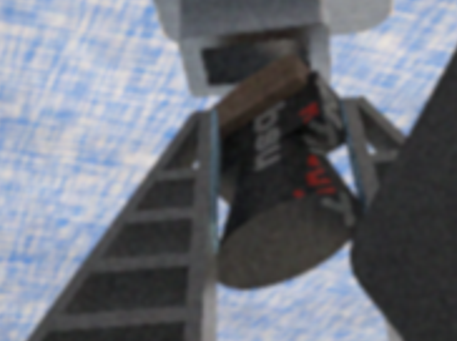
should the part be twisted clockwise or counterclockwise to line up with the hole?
clockwise
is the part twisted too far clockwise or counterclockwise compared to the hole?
counterclockwise
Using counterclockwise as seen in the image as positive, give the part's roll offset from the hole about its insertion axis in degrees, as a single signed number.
31
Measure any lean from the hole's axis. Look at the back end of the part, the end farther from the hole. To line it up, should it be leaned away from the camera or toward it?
Away
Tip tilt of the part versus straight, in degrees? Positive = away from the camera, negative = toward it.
+20°
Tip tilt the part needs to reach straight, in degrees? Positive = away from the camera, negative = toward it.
-20°
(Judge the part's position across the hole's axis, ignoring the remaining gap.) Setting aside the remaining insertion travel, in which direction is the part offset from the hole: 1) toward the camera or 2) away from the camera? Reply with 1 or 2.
2
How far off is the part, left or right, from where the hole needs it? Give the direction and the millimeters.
2 mm right
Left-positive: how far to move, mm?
2 mm
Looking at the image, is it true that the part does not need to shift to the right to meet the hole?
Yes
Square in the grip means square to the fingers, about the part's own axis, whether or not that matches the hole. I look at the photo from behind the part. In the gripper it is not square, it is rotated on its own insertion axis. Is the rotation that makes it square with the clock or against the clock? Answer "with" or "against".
with
